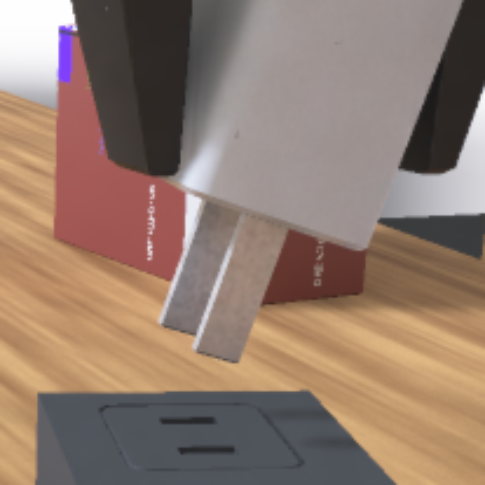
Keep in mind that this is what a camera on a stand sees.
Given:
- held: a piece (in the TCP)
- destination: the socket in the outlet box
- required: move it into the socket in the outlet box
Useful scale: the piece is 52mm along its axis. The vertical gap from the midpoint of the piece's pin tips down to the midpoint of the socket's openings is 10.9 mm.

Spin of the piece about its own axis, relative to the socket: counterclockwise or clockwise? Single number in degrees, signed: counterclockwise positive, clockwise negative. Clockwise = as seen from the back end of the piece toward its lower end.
9.7
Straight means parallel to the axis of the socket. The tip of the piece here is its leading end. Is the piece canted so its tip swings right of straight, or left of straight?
Left
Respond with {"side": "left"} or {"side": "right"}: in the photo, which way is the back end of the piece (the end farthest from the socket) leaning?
{"side": "right"}
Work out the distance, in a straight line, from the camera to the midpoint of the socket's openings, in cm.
23.2 cm
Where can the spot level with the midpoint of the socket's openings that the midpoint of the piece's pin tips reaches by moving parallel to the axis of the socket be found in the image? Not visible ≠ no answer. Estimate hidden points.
[192, 423]
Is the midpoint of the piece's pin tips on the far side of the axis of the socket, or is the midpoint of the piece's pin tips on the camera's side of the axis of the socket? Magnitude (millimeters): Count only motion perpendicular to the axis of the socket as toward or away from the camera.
4.9 mm to the far side
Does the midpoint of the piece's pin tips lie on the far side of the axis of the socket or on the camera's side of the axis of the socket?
far side
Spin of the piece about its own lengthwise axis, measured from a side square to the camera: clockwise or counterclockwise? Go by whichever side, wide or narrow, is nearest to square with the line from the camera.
counterclockwise
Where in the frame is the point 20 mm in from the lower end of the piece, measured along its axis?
[250, 197]
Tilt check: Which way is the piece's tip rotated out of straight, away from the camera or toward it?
The tip is rotated 5.9° toward the camera.
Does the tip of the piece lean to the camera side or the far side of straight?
It leans to the camera side, by 5.9°.
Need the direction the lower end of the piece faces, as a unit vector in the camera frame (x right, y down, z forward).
[-0.33, 0.90, 0.27]
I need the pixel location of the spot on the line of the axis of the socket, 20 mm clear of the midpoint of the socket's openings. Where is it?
[206, 284]
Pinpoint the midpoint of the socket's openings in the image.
[197, 435]
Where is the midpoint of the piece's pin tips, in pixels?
[196, 344]
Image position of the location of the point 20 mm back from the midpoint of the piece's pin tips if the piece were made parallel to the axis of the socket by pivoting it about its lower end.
[205, 190]
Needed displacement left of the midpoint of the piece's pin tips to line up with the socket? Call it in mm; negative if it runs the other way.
-0.8
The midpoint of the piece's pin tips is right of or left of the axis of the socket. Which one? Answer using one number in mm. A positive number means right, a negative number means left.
-0.8
